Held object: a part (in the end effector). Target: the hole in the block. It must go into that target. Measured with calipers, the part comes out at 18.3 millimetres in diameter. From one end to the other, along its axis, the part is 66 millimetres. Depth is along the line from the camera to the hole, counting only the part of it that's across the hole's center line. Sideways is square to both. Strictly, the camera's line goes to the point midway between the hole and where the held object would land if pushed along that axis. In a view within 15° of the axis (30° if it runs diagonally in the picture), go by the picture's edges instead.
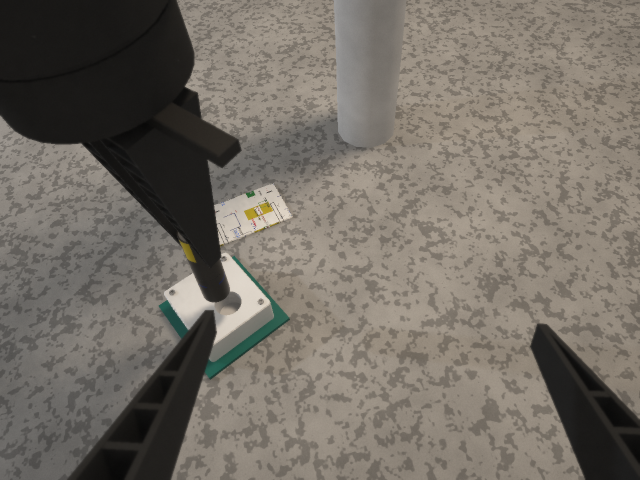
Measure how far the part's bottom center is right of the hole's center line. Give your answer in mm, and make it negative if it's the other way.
-3.9

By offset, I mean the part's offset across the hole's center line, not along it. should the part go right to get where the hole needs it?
yes

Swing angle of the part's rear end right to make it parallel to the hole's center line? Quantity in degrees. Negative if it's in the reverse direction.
-2

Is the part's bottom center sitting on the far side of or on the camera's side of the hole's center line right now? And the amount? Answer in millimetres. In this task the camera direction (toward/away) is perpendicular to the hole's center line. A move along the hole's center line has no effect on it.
2.3 mm to the camera's side

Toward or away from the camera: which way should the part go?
Away from the camera
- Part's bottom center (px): (216, 290)
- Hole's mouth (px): (228, 303)
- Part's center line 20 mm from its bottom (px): (210, 274)
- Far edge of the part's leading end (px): (211, 280)
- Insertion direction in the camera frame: [0.05, 0.59, 0.81]
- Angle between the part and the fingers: 6 deg
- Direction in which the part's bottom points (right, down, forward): [0.02, 0.60, 0.80]
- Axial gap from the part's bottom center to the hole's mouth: 24.2 mm
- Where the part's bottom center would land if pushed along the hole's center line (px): (224, 307)
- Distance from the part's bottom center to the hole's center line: 4.5 mm
